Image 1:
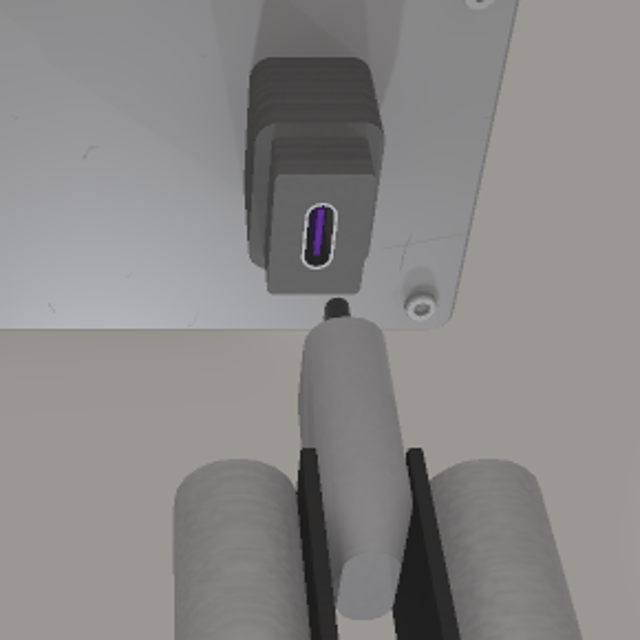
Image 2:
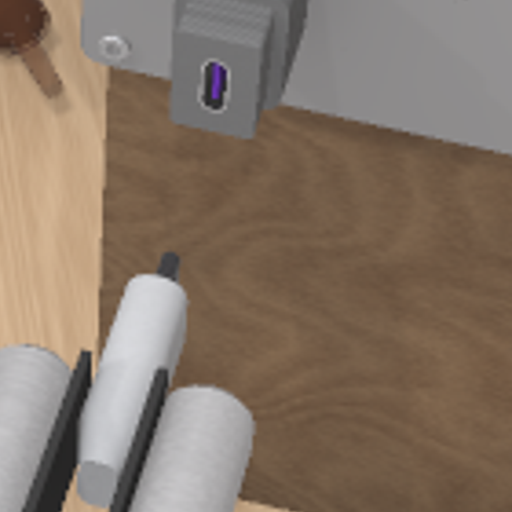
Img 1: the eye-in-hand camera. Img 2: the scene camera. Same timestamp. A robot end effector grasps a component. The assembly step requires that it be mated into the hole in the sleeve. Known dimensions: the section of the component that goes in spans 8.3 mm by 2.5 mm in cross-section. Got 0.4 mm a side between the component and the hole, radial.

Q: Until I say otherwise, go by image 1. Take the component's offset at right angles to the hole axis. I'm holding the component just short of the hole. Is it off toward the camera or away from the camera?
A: It's off toward the camera.
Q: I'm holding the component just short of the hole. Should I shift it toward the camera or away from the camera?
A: I should shift it away from the camera.
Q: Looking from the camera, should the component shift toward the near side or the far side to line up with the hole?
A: Far side
